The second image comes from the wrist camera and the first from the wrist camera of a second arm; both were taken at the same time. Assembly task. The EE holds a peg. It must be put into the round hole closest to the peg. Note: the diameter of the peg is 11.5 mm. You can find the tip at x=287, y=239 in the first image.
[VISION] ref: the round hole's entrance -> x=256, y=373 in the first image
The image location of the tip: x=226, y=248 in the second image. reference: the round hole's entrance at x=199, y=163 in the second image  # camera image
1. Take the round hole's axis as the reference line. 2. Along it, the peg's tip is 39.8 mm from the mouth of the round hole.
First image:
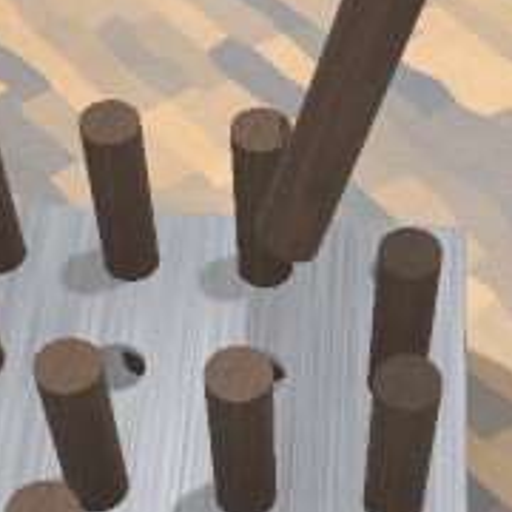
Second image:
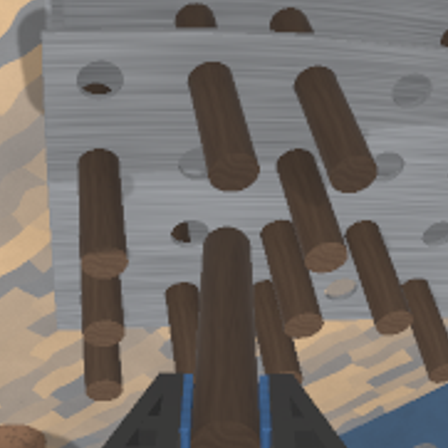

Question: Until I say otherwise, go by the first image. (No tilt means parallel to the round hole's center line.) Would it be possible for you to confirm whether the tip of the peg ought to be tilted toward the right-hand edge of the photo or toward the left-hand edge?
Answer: It ought to be tilted toward the right-hand edge.
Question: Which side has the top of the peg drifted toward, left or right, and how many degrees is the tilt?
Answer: Right, 18.9°
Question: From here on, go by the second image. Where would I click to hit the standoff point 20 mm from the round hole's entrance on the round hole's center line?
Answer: x=209, y=211
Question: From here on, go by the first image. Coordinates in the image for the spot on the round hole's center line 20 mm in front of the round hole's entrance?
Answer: x=253, y=308
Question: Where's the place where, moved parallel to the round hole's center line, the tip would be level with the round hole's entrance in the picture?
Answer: x=288, y=378
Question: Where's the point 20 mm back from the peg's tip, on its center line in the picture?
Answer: x=325, y=144
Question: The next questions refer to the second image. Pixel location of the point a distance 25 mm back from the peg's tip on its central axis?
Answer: x=226, y=302
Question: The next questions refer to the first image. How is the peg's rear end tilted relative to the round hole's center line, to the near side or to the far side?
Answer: far side
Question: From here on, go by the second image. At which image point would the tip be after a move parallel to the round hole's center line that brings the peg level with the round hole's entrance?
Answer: x=204, y=145
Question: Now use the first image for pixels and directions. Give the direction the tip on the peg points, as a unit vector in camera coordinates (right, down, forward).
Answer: [-0.34, 0.59, 0.73]
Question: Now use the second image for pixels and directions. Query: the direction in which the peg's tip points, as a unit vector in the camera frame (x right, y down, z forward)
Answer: [0.03, -0.59, 0.80]
